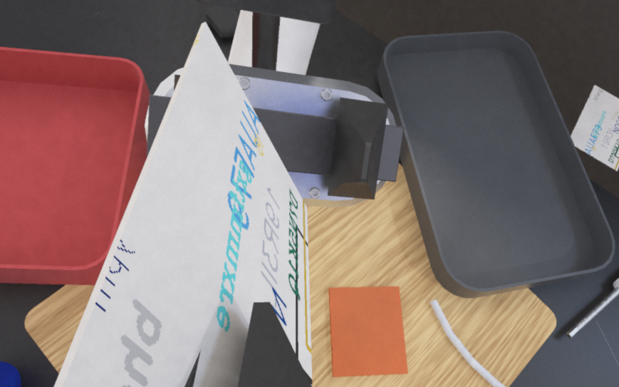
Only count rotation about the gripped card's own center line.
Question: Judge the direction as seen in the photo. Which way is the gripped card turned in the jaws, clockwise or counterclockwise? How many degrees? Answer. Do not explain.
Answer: 20° counterclockwise
